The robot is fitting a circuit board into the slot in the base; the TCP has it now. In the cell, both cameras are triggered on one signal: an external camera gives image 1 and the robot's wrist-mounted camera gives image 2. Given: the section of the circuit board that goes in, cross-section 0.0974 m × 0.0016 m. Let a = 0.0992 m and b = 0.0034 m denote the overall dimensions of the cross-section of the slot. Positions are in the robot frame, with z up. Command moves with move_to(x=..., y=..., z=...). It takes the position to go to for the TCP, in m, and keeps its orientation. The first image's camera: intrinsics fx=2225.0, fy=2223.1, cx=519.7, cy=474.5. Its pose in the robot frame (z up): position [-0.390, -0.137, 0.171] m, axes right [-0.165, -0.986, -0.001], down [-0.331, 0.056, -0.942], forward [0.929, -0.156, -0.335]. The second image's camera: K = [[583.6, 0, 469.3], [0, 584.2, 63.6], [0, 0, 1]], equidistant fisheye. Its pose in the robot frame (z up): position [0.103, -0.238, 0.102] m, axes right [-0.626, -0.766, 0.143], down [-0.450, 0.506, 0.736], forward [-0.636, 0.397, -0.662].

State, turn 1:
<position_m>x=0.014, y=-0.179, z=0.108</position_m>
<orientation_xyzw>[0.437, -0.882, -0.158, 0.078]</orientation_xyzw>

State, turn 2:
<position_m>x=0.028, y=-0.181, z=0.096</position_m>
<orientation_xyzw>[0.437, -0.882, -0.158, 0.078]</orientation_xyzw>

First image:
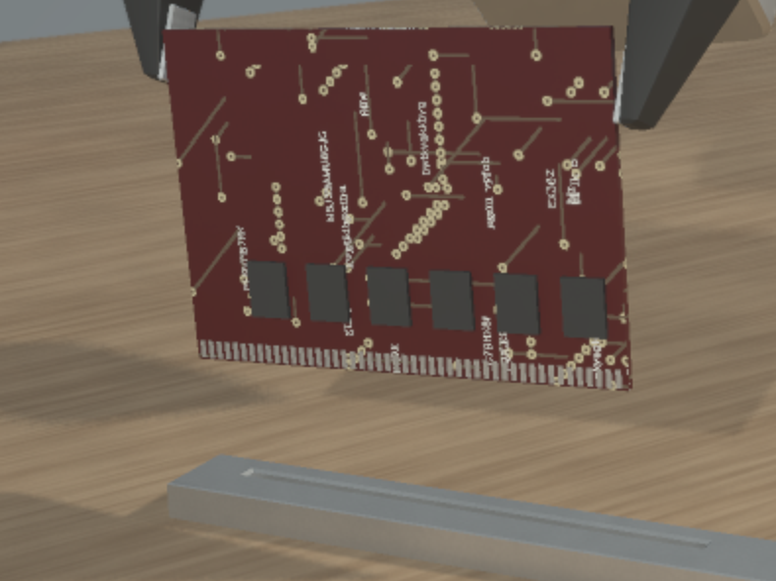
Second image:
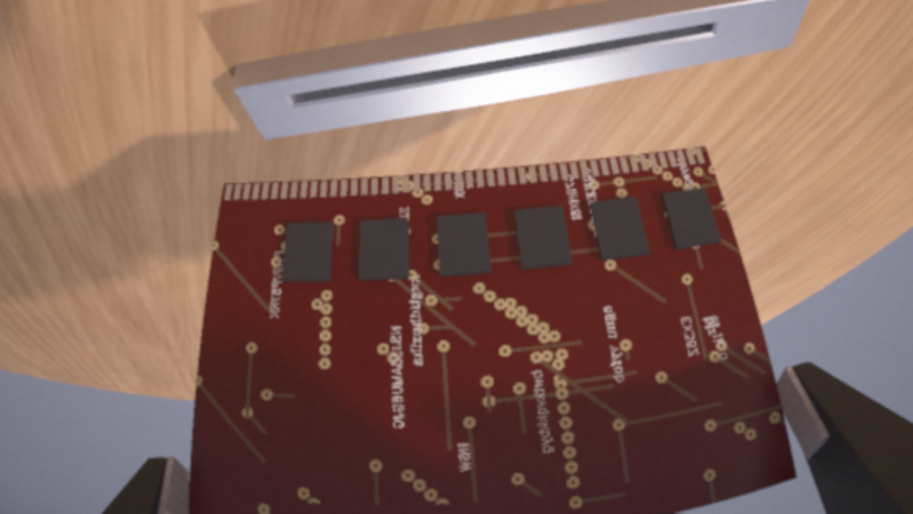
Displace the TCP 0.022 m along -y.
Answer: move_to(x=0.028, y=-0.203, z=0.096)
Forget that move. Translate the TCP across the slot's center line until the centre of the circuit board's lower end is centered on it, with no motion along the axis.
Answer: move_to(x=0.020, y=-0.192, z=0.096)
